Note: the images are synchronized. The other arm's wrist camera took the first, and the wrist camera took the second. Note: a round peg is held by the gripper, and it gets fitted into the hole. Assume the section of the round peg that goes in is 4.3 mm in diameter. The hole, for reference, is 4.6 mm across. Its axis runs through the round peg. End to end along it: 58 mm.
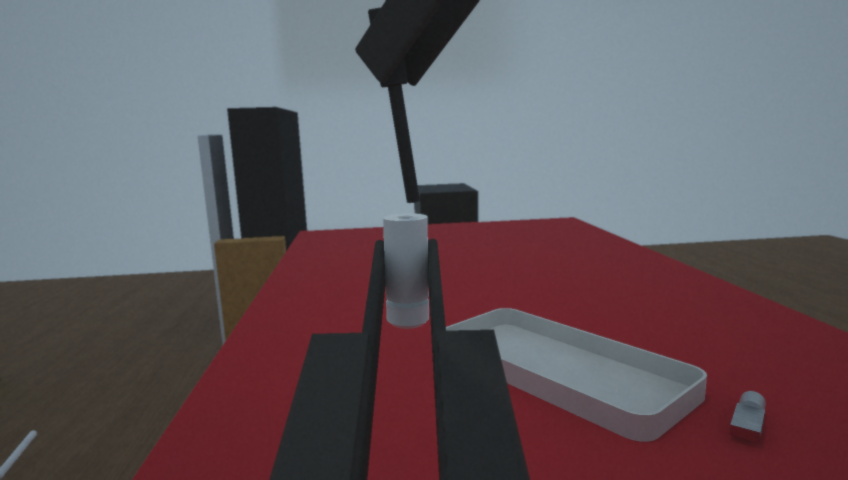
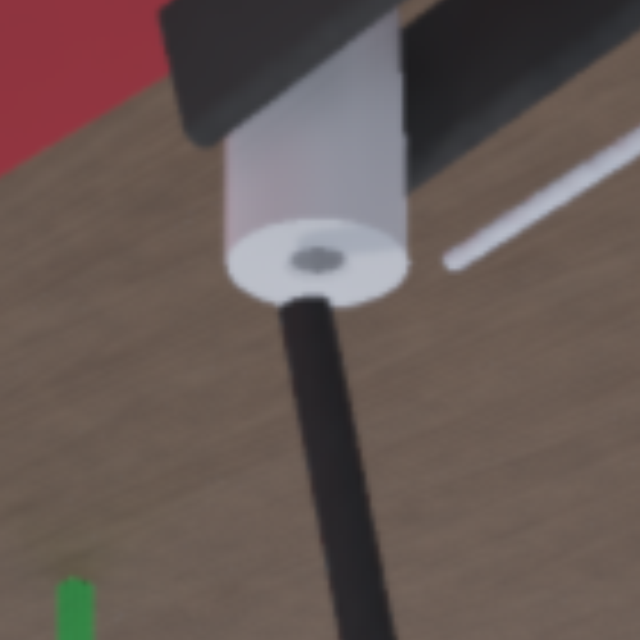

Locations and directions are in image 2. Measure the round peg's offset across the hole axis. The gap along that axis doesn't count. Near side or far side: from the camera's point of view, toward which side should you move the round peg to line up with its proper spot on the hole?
Far side
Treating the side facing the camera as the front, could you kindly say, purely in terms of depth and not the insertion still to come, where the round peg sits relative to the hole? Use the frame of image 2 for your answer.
In front of it
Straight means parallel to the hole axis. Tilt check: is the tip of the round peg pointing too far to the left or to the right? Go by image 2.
left
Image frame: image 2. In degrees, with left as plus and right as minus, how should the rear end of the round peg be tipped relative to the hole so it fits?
+9°
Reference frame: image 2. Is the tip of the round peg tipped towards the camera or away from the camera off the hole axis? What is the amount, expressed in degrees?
towards, 3°
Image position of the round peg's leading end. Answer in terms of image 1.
(413, 201)
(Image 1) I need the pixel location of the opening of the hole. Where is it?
(405, 217)
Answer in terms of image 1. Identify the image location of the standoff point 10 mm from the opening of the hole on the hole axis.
(404, 186)
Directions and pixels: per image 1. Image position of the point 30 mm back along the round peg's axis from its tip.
(398, 106)
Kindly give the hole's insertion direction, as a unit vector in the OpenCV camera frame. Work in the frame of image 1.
[0.02, 0.98, 0.21]
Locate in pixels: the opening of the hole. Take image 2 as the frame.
(317, 265)
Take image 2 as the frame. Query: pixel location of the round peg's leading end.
(304, 307)
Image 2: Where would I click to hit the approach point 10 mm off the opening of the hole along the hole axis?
(320, 378)
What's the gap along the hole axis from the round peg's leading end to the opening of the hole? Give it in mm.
5.2 mm
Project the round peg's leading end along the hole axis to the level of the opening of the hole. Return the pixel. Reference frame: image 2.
(303, 248)
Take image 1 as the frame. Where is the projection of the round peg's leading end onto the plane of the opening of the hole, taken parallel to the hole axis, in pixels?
(413, 217)
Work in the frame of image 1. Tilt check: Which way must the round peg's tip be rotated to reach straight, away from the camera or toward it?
The tip must be rotated 5° toward the camera.
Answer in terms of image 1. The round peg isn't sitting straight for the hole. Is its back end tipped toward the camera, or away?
Toward
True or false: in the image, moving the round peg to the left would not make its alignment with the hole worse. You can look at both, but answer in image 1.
True
